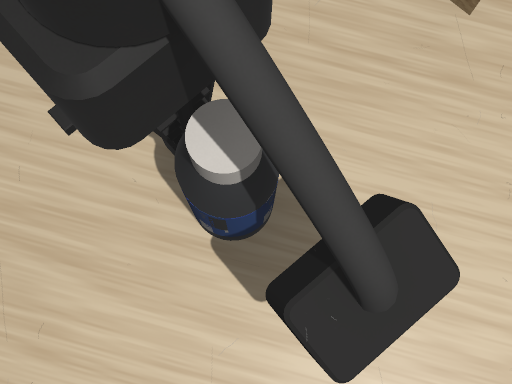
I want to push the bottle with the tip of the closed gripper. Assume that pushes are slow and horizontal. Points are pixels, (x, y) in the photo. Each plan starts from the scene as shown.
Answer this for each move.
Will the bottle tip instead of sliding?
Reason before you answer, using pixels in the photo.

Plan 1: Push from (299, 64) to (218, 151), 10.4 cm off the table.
Center of mass: (229, 178)
The push is 10.4 cm up, and the edge of the base is 2.2 cm past the center of mass.
Tipping takes table friction over about 0.2, and most tables have more.
Answer: Yes.

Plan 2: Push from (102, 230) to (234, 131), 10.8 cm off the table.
Center of mass: (229, 178)
The push is 10.8 cm up, and the edge of the base is 2.2 cm past the center of mass.
Tipping takes table friction over about 0.2, and most tables have more.
Answer: Yes.
